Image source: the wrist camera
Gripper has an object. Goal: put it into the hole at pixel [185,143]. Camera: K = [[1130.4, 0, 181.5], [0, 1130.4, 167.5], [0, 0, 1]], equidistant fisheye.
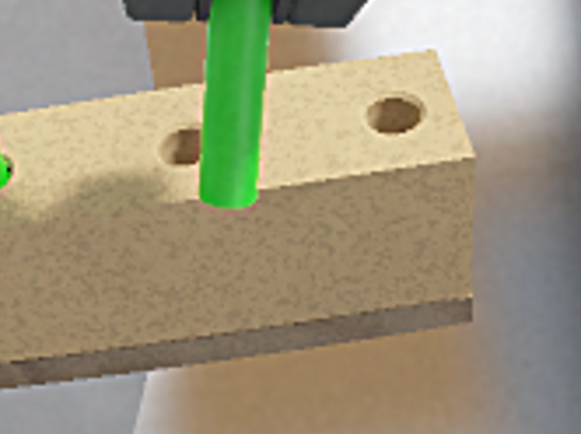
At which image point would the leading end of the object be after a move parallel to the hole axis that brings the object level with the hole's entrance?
(235, 240)

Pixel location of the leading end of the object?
(227, 195)

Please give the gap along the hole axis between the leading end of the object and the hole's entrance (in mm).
9.7

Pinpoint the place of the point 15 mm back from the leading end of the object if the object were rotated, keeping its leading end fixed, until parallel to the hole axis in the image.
(213, 117)

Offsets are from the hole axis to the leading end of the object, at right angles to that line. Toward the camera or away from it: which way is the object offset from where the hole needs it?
Toward

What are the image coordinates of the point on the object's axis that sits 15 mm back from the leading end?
(233, 99)

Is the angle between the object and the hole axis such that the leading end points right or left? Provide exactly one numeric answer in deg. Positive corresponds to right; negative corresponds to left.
-13.1

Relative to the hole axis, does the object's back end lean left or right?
Right

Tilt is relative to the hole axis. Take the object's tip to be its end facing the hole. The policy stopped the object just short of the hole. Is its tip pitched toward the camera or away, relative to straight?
Its tip is pitched toward the camera.

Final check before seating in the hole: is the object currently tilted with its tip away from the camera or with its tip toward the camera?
It is tilted with its tip 16.8° toward the camera.

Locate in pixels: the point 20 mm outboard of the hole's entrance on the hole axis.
(165, 48)
